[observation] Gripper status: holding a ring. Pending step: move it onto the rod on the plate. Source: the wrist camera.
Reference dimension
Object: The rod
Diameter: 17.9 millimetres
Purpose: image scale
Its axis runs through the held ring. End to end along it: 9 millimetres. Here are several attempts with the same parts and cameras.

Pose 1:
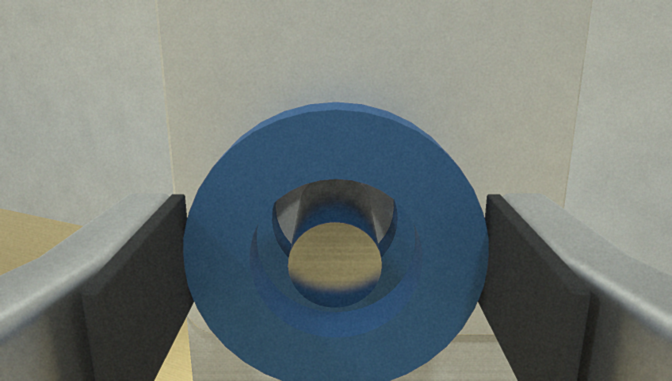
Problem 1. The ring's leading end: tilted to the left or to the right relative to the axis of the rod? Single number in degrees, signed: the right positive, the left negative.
0
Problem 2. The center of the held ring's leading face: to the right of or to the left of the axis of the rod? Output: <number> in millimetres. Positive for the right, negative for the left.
+0.2
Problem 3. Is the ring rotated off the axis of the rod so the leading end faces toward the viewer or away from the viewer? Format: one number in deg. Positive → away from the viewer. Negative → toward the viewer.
0
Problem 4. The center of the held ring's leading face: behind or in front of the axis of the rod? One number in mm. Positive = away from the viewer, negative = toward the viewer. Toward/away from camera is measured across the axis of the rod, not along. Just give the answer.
-5.3
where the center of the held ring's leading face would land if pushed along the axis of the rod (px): [335, 240]

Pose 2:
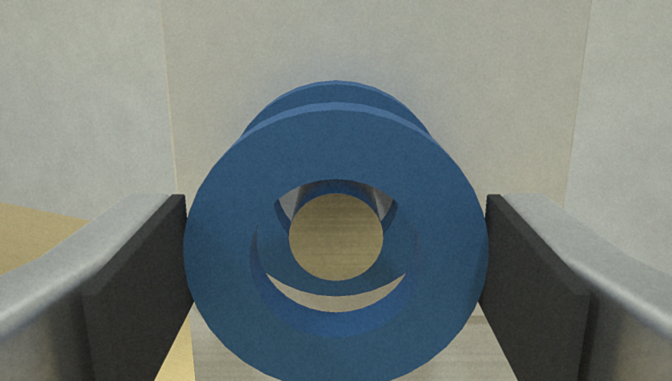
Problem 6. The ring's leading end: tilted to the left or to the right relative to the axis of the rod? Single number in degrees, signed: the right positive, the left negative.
0
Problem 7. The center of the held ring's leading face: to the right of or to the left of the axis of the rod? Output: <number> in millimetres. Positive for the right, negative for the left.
0.0
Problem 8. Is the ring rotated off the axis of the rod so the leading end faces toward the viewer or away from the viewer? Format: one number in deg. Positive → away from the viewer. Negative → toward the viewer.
0
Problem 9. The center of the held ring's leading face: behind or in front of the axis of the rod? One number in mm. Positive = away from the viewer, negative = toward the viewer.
0.0
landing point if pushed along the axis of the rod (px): [336, 238]

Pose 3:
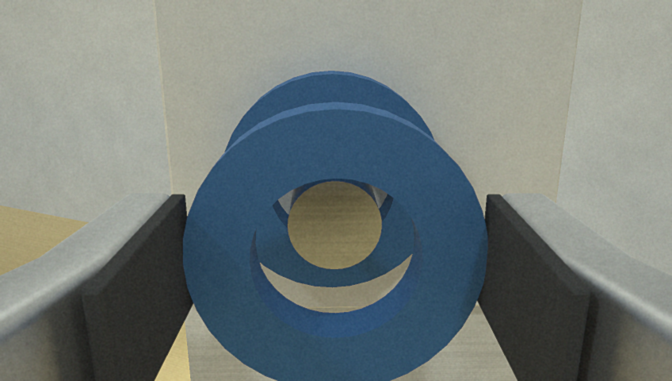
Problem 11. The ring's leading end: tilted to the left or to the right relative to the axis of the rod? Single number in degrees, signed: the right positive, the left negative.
0
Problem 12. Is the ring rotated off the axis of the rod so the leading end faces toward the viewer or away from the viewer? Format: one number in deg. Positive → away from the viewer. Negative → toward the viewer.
+1
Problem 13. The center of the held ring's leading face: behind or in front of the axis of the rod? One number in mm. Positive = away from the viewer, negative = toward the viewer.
+2.2
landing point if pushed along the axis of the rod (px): [334, 237]

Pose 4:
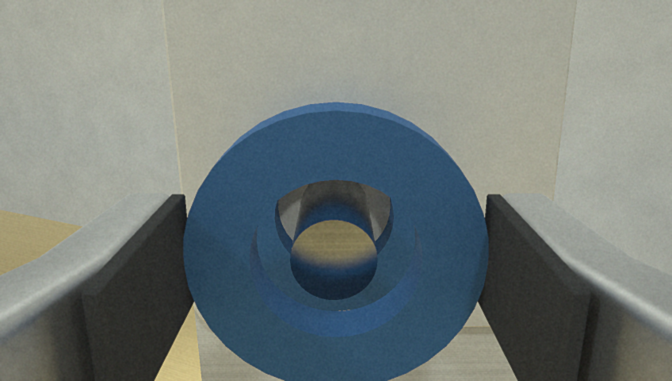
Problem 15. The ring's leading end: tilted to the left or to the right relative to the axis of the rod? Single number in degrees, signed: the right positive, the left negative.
0
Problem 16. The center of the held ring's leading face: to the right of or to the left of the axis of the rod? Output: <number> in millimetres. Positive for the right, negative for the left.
+0.4
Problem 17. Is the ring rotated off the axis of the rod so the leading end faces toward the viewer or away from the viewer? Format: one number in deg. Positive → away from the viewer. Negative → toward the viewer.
-1
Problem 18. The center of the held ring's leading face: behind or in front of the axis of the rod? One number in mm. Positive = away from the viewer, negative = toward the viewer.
-7.4
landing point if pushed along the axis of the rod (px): [336, 227]

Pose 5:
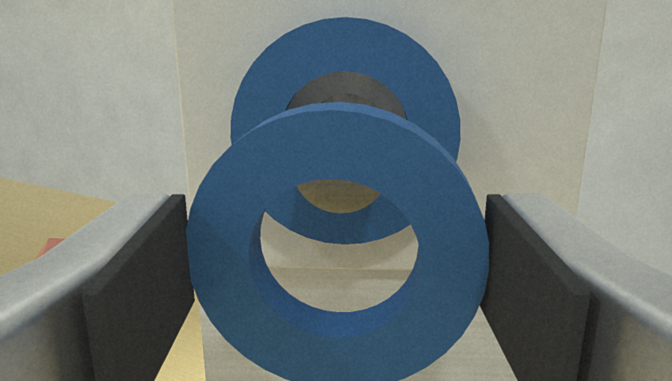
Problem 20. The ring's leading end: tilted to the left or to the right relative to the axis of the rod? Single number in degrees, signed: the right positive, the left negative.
+3
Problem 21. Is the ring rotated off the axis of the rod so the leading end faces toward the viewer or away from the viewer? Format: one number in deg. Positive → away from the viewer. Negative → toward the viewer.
0
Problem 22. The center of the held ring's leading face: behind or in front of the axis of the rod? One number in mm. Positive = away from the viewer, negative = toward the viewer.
+13.9
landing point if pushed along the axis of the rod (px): [338, 238]

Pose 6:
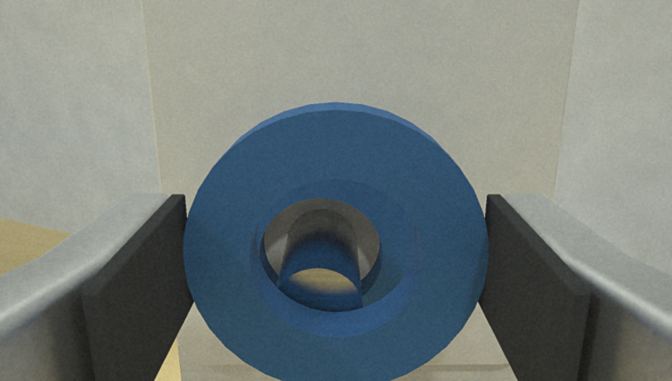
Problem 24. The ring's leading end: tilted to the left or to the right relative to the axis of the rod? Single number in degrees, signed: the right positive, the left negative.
0
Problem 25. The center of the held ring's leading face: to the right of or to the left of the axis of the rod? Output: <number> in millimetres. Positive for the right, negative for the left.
+3.0
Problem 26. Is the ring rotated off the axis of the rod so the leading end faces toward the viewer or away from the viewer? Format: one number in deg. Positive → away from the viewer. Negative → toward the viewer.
0
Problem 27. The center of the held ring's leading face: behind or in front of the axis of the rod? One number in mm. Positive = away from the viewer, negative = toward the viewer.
-14.7
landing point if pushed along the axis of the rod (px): [336, 241]
